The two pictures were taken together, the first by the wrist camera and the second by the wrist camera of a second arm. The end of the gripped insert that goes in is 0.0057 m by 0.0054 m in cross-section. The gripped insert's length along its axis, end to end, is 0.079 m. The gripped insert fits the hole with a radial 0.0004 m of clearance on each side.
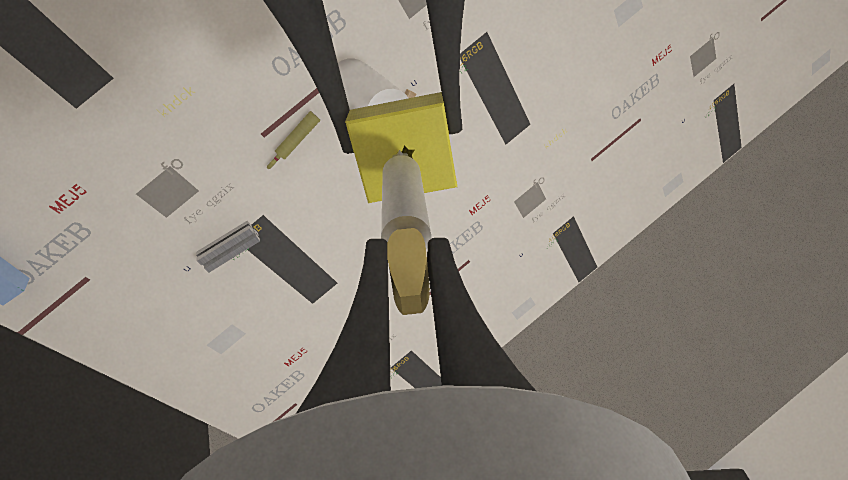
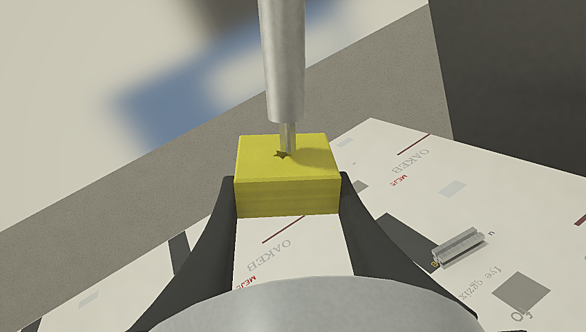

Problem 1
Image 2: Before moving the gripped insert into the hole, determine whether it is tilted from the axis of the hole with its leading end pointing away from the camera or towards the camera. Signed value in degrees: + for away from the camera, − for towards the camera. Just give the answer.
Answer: -5
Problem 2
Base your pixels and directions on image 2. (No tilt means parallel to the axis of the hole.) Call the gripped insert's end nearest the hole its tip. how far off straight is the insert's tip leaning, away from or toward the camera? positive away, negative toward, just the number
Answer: -5°
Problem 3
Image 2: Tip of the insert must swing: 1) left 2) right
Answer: 1
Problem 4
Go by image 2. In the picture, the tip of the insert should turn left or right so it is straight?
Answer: left
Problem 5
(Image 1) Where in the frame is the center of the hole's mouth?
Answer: (406, 154)
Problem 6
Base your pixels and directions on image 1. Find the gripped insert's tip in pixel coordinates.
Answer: (400, 156)
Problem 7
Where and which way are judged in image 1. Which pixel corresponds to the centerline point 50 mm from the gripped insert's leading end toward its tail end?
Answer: (406, 234)
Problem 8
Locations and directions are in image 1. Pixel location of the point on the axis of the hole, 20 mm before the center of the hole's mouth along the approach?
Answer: (405, 175)
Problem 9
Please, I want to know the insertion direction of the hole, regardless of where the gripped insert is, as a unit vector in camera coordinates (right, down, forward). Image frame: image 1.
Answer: [-0.03, -0.51, 0.86]
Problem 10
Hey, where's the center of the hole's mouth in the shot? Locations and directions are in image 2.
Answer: (282, 154)
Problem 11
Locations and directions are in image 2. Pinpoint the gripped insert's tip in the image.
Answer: (288, 150)
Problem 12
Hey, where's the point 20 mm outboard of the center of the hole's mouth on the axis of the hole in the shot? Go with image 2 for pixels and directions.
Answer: (281, 102)
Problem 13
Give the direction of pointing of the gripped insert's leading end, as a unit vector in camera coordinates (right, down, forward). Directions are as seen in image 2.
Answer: [0.03, 0.89, 0.46]
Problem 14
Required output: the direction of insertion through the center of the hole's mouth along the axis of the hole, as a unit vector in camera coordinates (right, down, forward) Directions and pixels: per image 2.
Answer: [-0.01, 0.84, 0.54]
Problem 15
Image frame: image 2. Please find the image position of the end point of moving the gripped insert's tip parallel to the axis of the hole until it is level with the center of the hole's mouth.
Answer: (288, 154)
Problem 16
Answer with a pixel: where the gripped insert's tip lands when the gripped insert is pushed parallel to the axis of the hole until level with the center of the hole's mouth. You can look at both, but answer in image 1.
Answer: (400, 155)
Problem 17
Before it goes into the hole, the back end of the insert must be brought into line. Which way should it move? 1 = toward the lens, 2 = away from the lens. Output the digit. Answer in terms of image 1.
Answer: 1
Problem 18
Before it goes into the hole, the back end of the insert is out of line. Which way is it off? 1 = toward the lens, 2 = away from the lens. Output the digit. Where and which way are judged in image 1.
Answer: 2
